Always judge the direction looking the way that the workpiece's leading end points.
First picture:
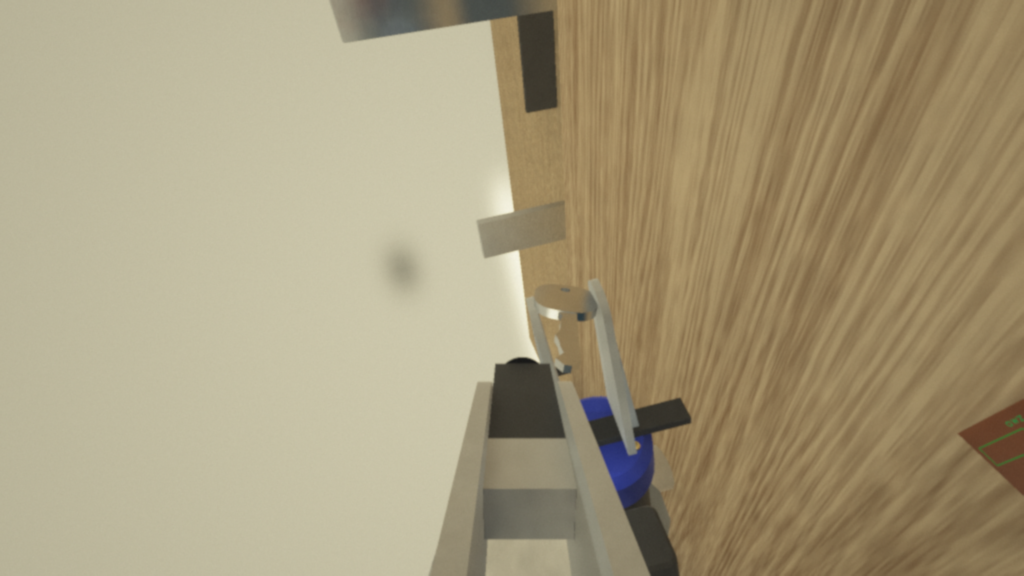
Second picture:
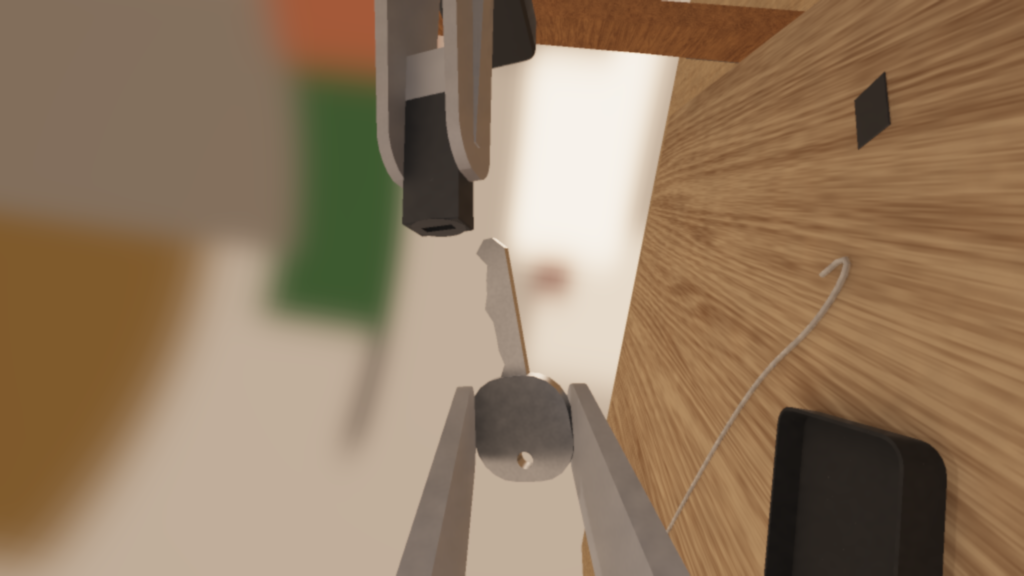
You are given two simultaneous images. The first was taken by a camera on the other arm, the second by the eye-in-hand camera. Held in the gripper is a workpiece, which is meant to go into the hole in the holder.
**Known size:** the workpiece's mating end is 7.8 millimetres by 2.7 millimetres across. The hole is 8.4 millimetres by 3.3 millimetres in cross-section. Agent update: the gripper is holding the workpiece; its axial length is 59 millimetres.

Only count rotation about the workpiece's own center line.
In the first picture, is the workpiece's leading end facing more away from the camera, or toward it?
toward
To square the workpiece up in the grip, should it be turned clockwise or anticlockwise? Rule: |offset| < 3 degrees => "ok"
clockwise
